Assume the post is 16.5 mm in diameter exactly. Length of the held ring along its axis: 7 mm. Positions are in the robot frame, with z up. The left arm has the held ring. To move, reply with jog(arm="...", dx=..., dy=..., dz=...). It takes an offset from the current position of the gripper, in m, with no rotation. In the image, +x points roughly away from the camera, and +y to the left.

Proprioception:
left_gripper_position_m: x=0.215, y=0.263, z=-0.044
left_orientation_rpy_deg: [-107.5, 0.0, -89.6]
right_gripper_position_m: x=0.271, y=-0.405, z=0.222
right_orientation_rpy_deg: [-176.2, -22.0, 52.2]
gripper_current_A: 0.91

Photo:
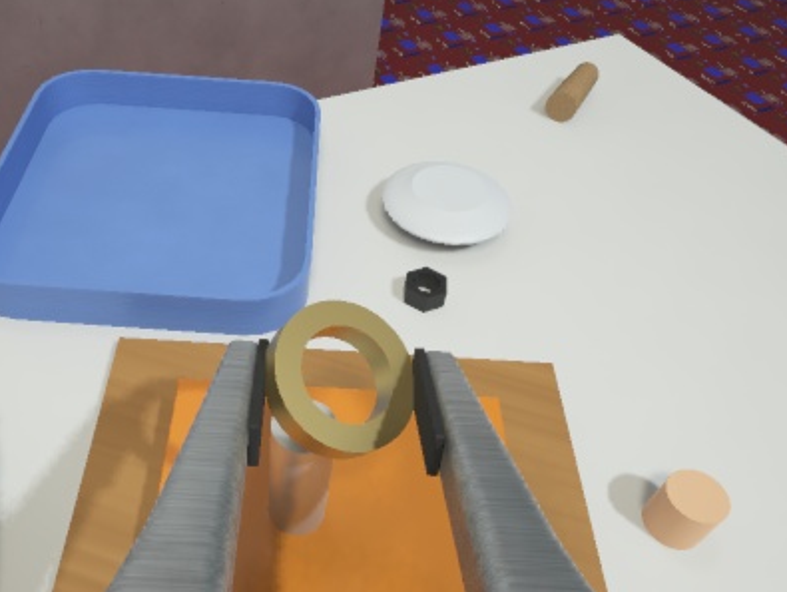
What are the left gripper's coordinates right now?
x=0.215, y=0.263, z=-0.044
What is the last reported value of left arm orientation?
[-107.5, 0.0, -89.6]
